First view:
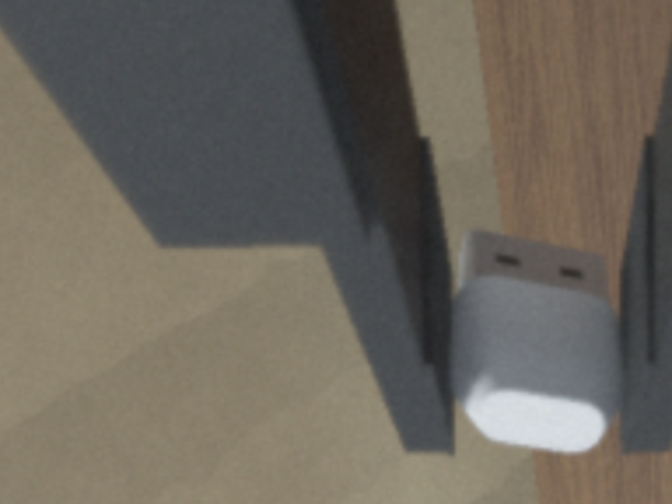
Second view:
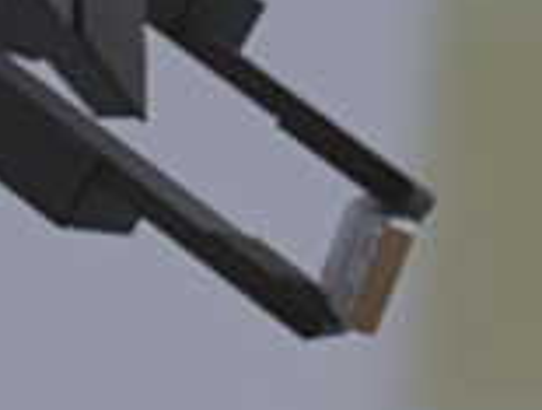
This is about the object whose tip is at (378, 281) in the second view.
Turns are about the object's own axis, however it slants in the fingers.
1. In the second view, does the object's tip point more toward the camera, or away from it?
toward
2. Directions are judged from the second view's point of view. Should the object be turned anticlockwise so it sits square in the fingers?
no
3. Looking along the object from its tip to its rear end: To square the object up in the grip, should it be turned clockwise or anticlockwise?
clockwise
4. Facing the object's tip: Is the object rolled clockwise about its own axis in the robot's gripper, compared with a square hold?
no
